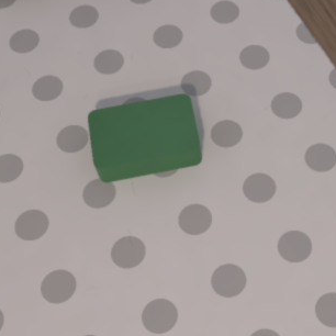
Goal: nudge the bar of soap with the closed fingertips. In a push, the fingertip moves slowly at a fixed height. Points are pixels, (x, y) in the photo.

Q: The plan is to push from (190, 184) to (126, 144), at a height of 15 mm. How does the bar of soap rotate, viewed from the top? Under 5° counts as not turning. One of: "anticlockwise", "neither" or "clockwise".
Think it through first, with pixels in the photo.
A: In the photo, it goes mostly left.
The center of mass is at (145, 137).
The push's line passes below the center of mass.
Pushing left, below the center of mass, turns it clockwise.
Answer: clockwise
